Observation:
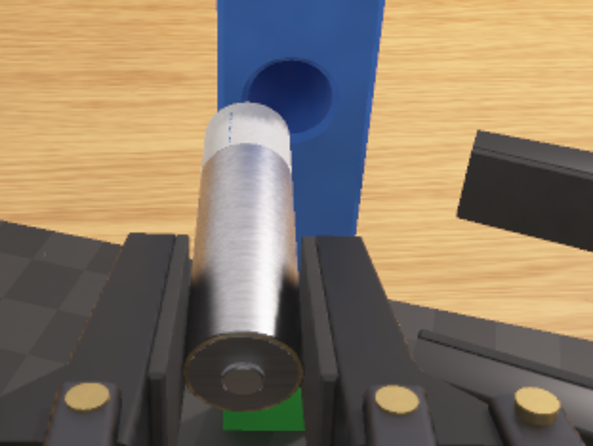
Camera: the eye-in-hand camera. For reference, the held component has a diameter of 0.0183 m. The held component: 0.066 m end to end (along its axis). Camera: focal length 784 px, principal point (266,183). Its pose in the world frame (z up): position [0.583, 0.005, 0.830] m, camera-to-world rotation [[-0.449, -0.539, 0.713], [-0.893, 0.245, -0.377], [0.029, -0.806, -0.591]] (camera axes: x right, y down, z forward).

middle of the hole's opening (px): (290,101)
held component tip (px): (247,138)
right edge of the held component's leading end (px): (289,136)
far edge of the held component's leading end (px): (248,172)
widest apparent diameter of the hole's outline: 85 px
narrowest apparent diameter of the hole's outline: 73 px
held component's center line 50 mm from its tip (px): (244,303)
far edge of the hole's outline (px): (290,137)
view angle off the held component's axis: 33°
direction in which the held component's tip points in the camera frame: [-0.01, -0.59, 0.81]
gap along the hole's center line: 11 mm
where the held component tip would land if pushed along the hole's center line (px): (247,110)
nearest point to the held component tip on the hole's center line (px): (292,128)

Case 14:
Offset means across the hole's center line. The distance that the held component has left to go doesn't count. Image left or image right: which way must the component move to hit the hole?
Image right

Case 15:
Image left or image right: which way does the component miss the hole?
Image left

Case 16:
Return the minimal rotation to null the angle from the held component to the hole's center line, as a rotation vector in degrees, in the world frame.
[0, 0, 0]

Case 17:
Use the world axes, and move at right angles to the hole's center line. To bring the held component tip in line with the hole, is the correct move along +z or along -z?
+z

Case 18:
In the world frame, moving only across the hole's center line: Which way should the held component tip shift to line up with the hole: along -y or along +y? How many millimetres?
-y, 9 mm

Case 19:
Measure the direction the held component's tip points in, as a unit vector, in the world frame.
[0.90, -0.44, 0.00]

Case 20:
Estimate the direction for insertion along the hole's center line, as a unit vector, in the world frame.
[0.90, -0.44, 0.00]

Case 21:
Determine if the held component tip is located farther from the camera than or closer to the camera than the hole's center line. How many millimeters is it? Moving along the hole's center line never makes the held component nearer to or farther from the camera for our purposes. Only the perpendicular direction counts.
farther, 2 mm
